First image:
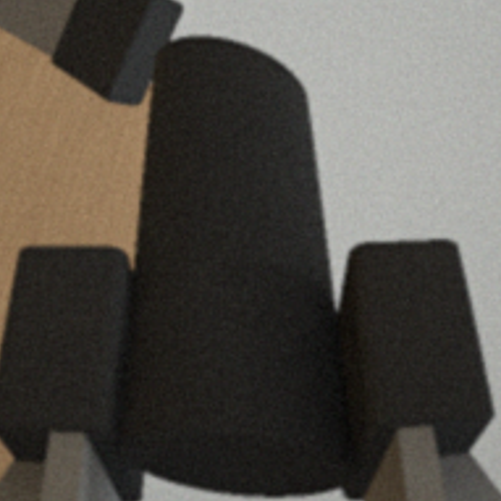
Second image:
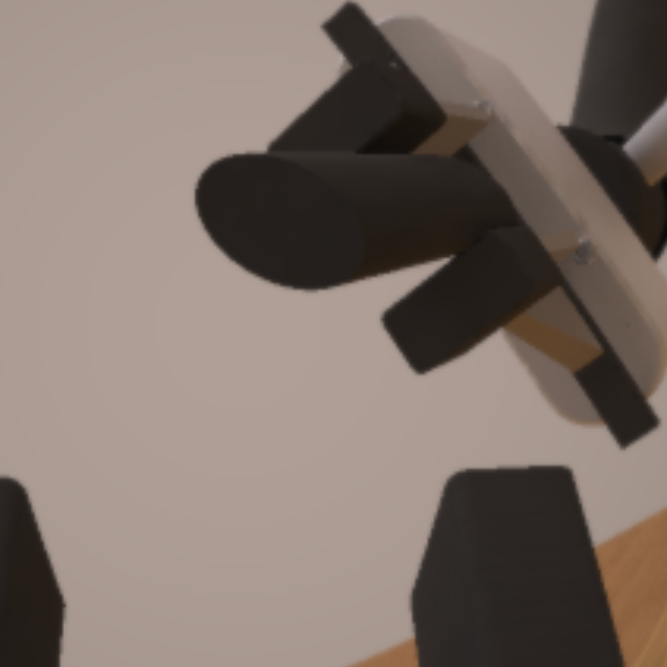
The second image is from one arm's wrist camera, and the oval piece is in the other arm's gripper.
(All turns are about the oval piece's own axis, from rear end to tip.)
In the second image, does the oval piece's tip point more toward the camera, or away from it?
Toward

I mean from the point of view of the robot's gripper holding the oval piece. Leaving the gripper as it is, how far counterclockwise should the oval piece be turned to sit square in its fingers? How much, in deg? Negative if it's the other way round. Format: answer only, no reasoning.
+31

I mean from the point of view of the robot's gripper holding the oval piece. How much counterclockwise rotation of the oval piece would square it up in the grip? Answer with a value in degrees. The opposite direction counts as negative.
+31

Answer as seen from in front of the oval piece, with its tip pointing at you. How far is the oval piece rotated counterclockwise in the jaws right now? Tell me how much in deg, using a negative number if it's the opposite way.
+31
